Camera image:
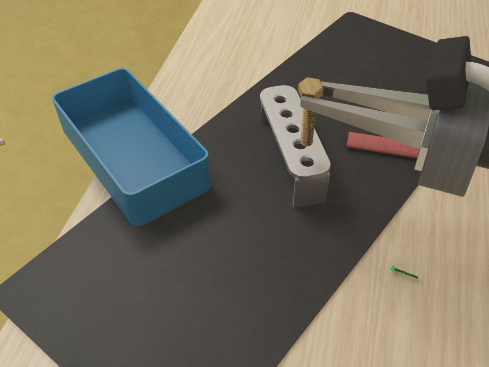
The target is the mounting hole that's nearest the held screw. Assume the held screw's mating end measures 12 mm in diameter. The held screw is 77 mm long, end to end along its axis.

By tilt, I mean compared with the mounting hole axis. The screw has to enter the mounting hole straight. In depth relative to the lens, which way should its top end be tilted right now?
Away from the lens
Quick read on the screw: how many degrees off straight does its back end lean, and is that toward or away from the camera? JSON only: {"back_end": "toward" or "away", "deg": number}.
{"back_end": "toward", "deg": 9}
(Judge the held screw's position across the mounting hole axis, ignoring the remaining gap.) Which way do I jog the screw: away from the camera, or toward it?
toward
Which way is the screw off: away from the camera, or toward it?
away
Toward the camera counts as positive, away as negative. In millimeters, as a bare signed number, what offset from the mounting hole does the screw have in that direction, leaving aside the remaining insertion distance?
-4
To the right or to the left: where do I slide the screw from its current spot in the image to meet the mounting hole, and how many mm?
To the right, 3 mm
